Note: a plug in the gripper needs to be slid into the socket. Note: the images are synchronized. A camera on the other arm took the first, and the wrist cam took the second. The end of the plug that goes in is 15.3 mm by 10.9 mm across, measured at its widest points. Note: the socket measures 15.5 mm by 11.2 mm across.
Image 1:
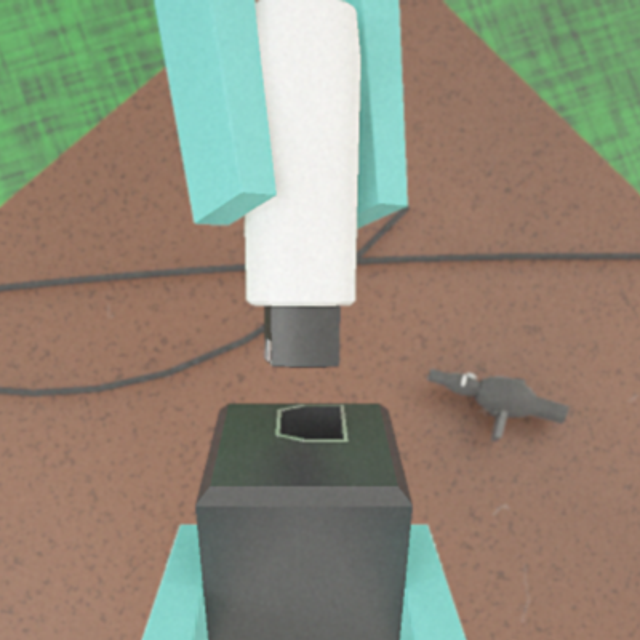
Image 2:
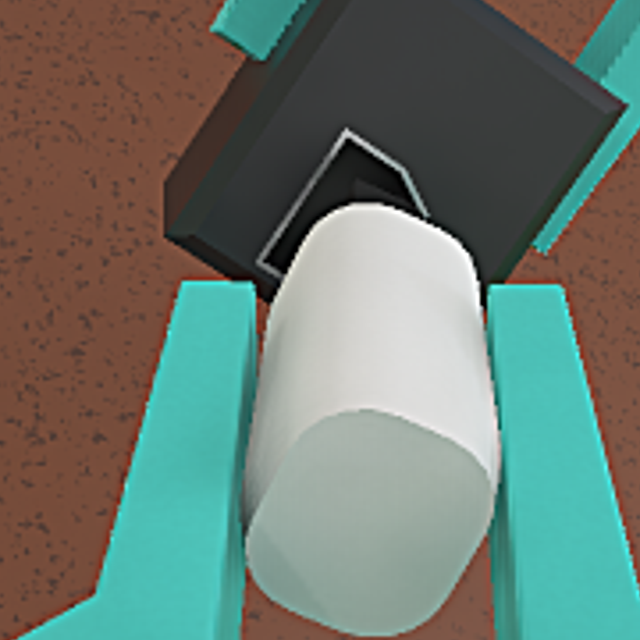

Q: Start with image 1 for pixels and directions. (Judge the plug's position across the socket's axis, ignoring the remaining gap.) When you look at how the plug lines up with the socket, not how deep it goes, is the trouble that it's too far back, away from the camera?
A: Yes

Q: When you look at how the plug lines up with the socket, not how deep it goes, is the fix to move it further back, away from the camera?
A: No

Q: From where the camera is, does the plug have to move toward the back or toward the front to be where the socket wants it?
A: front

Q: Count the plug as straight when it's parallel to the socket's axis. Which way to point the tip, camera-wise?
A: Away from the camera.

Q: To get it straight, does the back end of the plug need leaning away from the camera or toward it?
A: Toward the camera

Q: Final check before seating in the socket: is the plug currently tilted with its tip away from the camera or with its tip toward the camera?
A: It is tilted with its tip 12.9° toward the camera.

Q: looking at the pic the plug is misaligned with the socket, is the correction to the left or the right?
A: to the right

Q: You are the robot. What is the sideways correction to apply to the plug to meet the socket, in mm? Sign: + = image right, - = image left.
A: +2.1 mm

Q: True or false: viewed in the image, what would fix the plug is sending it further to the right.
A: True
